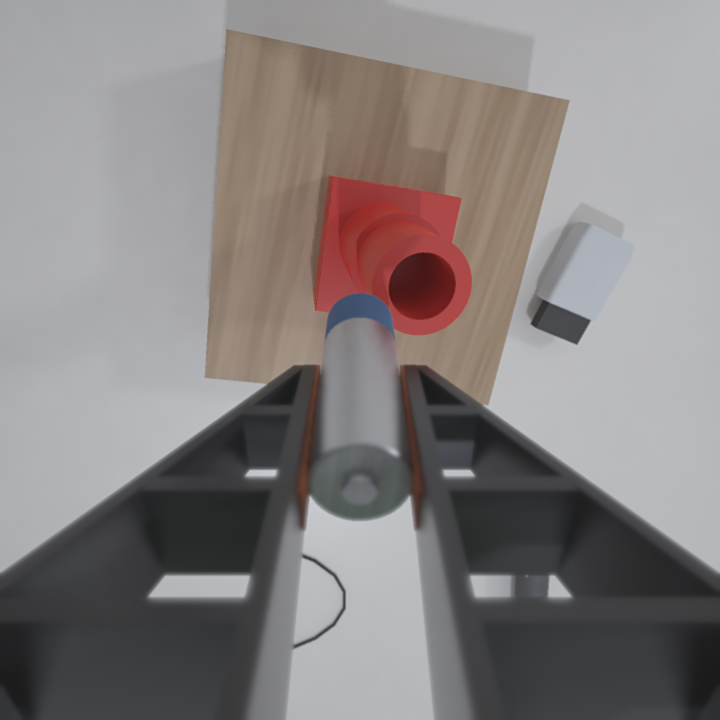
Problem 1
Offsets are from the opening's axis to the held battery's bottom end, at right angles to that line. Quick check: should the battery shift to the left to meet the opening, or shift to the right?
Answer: It should shift to the right.
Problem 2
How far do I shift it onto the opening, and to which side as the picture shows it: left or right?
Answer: 14.3 mm to the right
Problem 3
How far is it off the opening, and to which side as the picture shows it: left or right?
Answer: 14.3 mm to the left
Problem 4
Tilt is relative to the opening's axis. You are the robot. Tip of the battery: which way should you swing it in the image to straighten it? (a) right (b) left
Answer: b
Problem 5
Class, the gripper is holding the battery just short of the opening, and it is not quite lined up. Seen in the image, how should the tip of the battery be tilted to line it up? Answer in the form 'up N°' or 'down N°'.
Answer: down 9°
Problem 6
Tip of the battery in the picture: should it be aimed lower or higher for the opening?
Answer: lower
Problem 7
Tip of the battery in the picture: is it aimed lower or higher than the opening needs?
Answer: higher
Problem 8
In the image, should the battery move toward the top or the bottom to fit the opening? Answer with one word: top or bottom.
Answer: top
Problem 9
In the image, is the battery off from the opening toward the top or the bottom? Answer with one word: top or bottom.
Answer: bottom
